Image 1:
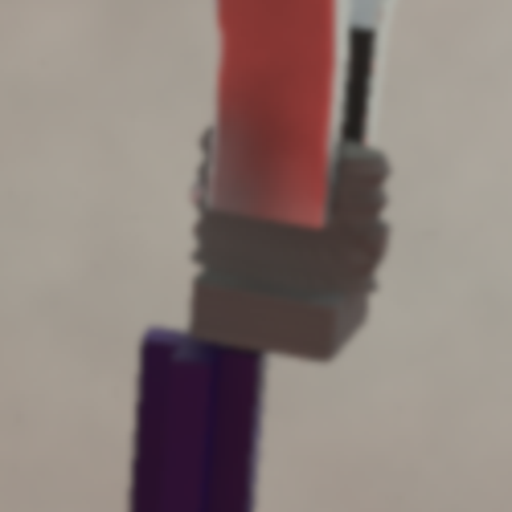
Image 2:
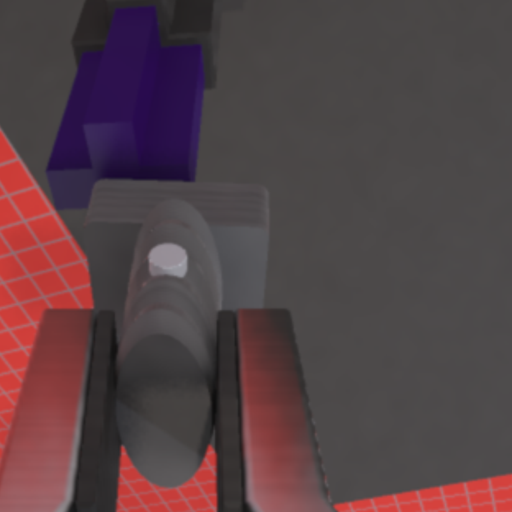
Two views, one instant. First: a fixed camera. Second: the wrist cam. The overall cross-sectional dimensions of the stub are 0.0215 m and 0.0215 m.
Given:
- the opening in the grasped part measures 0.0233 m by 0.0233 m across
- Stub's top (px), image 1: (205, 341)
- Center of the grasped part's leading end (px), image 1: (279, 328)
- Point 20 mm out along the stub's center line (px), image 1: (214, 233)
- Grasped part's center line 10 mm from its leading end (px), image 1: (283, 275)
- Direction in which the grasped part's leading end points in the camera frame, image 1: [-0.09, 0.94, 0.34]
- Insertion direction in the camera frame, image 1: [-0.09, 0.94, 0.34]
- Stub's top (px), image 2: (120, 187)
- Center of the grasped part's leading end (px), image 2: (181, 250)
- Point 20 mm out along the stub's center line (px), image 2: (102, 274)
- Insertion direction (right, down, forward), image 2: [0.06, -0.75, 0.66]
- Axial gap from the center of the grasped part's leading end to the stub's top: 1.3 mm
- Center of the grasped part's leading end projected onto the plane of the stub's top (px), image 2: (182, 245)
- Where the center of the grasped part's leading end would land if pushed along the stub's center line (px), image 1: (278, 335)
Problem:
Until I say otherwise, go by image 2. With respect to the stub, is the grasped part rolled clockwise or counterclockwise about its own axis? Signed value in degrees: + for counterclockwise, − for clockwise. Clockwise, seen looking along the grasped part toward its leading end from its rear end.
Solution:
-5
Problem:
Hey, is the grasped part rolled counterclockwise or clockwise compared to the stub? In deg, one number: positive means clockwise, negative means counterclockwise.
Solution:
+5
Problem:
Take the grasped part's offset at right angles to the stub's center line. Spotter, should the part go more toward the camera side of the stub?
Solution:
Yes
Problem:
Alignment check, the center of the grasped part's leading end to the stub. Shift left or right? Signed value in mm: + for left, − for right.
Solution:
+10.9
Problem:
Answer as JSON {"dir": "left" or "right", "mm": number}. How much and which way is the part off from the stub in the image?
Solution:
{"dir": "right", "mm": 10.9}
